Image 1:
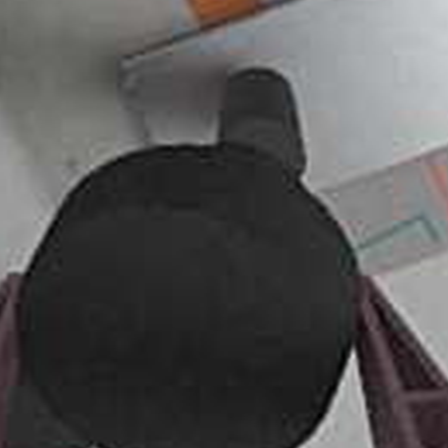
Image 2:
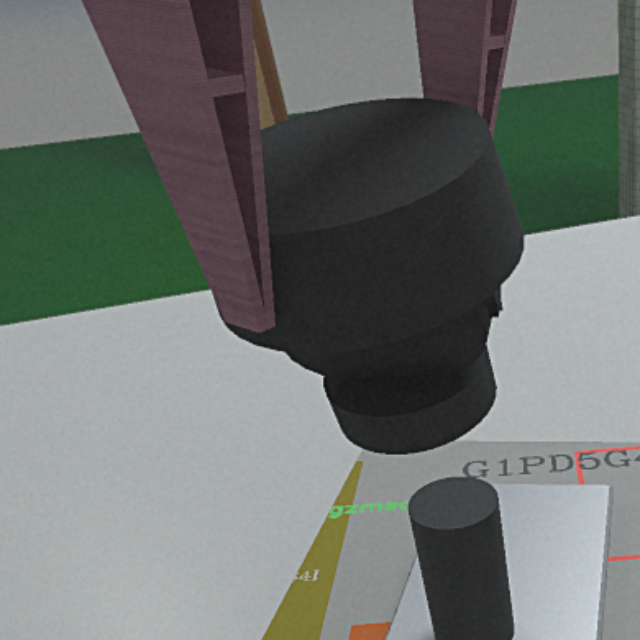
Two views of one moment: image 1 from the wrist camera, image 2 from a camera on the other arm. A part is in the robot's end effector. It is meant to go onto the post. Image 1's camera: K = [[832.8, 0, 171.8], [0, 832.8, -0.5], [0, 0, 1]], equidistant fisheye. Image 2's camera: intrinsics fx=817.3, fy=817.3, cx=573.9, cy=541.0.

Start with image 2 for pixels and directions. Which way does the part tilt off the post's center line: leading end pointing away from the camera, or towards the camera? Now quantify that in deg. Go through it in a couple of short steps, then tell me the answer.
If it were straight, the part would be seen about 62° from end-on
It's seen about 55° from end-on
Its back end leans 62 - 55 = 7° towards the camera, so its leading end points away from the camera
=> Away, 7 degrees

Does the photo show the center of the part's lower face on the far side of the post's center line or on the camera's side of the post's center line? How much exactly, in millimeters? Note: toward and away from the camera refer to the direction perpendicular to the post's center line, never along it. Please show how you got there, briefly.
Image 2: leading end at (418, 402), post at (453, 501)
Image 1: leading end at (232, 217), post at (260, 161)
Let g be the gap along the axis, d the offset away from image 2's camera, and s the offset to the right in image 2
s ≈ -3.1 mm
In image 2 it looks 17.9 mm out along the axis: 0.82 g + 0.57 d + 0.01 s = 17.9
In image 1 it looks -5.2 mm across the axis (right is positive): 0.82 d + 0.57 s = -5.2
Solving: g = 24.8 mm, d = -4.2 mm
=> Camera's side, 4.2 mm

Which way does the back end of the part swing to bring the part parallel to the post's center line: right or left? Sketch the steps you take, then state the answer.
Leading end at (418, 402)
30 mm back along its center line: (364, 239)
If it were straight, that would be at (386, 225)
The difference has a component of 23.4 px left
At about 6.83 px/mm, that's 23.4 / 6.83 = 3.4 mm
Its back end leans asin(3.4 / 30) = 7° that way, so its leading end points right
=> Right
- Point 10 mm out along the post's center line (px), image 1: (261, 182)
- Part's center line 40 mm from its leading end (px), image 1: (172, 350)
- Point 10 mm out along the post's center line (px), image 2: (446, 458)
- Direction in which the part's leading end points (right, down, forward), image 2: [0.13, 0.67, 0.73]
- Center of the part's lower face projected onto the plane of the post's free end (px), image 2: (439, 516)
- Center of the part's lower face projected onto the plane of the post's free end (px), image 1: (234, 161)

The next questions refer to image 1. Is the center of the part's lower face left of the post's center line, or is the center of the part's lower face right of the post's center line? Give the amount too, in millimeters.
Left, 5.2 mm
